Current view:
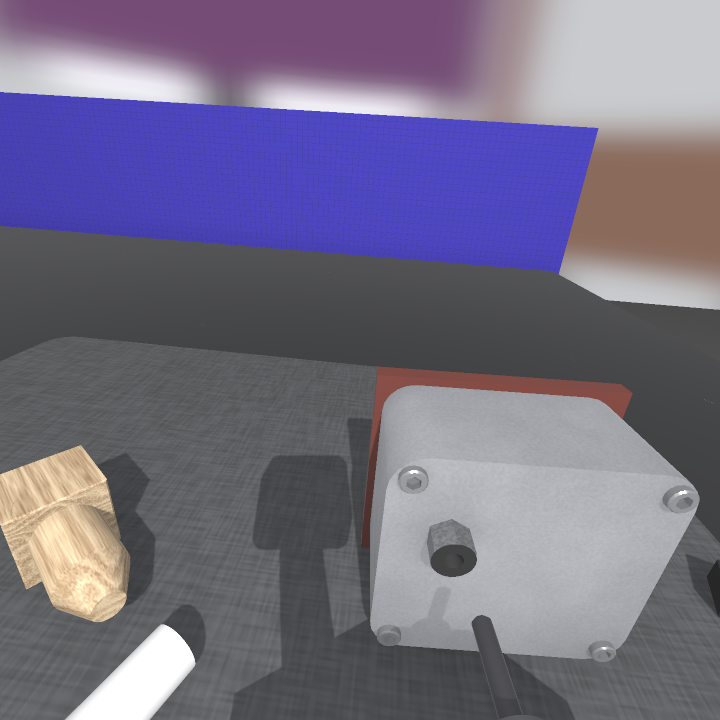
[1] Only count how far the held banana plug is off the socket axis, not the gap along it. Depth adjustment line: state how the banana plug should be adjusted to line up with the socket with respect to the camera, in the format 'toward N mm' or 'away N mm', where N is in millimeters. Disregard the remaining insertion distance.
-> toward 3.8 mm
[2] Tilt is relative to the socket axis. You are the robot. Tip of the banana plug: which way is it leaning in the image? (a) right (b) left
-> b
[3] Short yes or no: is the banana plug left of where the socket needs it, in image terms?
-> No
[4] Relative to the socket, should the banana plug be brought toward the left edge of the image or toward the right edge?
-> It should be brought toward the left edge.
